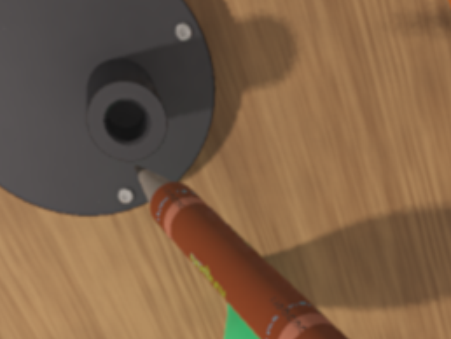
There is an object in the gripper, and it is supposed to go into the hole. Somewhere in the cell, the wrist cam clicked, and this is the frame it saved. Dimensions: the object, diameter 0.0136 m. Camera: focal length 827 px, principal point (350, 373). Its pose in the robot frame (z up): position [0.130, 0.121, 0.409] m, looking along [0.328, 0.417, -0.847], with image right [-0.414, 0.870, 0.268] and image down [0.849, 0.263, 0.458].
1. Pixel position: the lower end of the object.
(136, 167)
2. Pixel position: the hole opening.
(127, 122)
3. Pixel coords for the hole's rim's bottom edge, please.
(129, 142)
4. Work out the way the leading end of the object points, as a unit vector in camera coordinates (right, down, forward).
[-0.50, -0.51, 0.70]
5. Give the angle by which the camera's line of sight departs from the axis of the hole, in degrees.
11
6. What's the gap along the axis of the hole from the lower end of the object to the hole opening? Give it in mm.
Hard to tell from nearly end-on: probably 36 to 70 mm. A look from the side would help.
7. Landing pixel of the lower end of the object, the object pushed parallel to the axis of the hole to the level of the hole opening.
(128, 125)
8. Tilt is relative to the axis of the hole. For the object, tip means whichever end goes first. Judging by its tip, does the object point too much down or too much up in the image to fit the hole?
up
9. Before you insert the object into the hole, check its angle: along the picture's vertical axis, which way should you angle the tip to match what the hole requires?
Down
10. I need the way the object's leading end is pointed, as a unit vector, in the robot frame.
[0.01, -0.27, -0.96]
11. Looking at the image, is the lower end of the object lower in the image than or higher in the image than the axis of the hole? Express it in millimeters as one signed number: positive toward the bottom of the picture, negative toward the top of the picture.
1.1
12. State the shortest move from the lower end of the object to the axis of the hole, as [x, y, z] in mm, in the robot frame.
[-0.9, -0.6, 0.0]
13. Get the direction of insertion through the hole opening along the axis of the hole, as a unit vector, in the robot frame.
[0.00, 0.00, -1.00]
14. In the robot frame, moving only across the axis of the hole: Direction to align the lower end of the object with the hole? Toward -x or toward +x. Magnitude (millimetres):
0.9 mm -x
